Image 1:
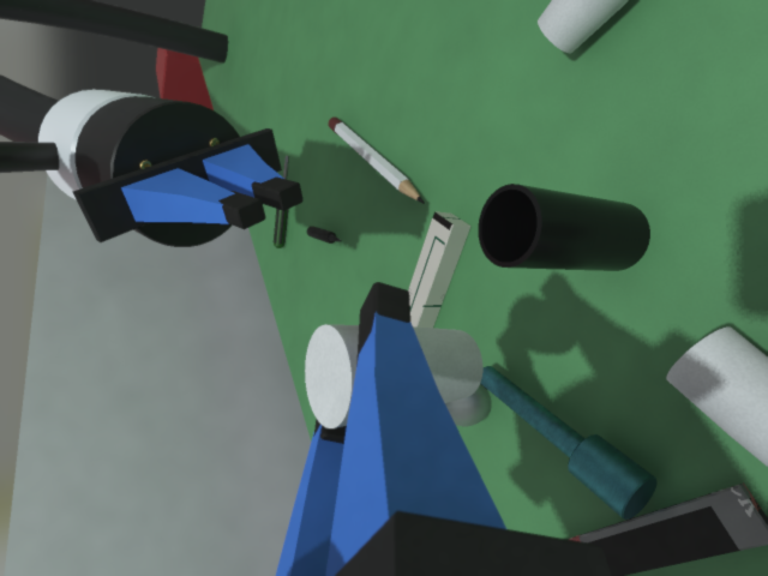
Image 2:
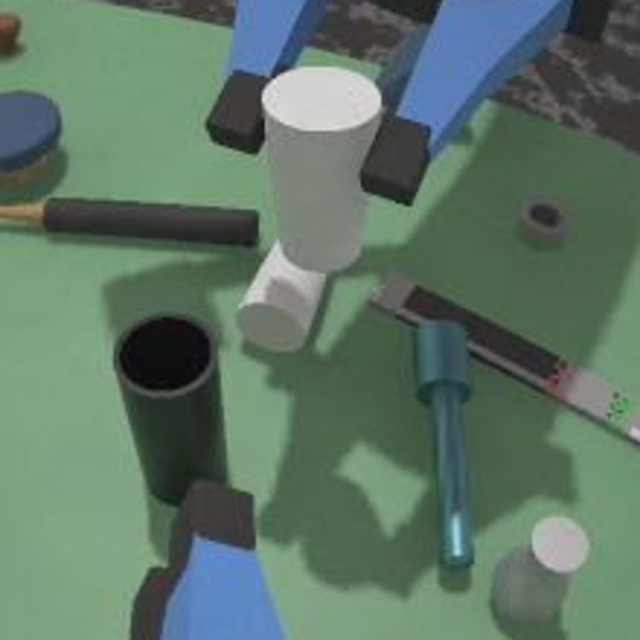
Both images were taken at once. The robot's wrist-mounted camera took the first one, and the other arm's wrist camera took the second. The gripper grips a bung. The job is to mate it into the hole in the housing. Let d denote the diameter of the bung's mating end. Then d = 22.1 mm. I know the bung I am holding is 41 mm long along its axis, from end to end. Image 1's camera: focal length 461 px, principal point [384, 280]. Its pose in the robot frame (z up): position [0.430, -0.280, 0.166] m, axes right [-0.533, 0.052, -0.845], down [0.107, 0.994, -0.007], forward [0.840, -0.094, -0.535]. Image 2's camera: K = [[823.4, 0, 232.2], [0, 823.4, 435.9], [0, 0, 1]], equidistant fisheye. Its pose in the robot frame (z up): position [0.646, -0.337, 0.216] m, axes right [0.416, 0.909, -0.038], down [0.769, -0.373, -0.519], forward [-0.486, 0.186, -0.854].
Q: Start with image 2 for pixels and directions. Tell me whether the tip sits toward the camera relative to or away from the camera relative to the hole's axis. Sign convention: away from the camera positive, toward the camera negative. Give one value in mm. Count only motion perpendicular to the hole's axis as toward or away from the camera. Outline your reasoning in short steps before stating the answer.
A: Image 2: tip at [320, 243], hole at [165, 353]
Image 1: tip at [458, 363], hole at [507, 226]
Let g be the gap along the axis, d the offset away from image 2's camera, and s the offset to the right in image 2
s ≈ 37.9 mm
In image 2 it looks 19.1 mm out along the axis: 0.61 g + 0.78 d - 0.12 s = 19.1
In image 1 it looks 8.2 mm out along the axis: 0.68 g - 0.72 d + 0.09 s = 8.2
Solving: g = 21.4 mm, d = 13.6 mm
Answer: 13.6
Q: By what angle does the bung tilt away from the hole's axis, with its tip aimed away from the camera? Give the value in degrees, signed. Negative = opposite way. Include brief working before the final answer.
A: Tip at [320, 243]
30 mm back along its center line: [321, 140]
If it were straight, that would be at [326, 142]
The difference has a component of 1.8 px away from the camera
At about 3.01 px/mm, that's 1.8 / 3.01 = 0.6 mm
Its tail end leans asin(0.6 / 30) = 1° that way, so its tip points toward the camera
Answer: -1
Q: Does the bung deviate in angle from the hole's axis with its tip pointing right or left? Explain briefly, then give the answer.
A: Tip at [320, 243]
30 mm back along its center line: [321, 140]
If it were straight, that would be at [326, 142]
The difference has a component of 4.7 px left
At about 4.85 px/mm, that's 4.7 / 4.85 = 1.0 mm
Its tail end leans asin(1.0 / 30) = 2° that way, so its tip points right
Answer: Right
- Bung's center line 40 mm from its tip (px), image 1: [330, 375]
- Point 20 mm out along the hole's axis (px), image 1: [458, 221]
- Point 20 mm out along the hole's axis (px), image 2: [155, 299]
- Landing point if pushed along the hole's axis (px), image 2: [316, 303]
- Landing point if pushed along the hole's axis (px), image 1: [511, 357]
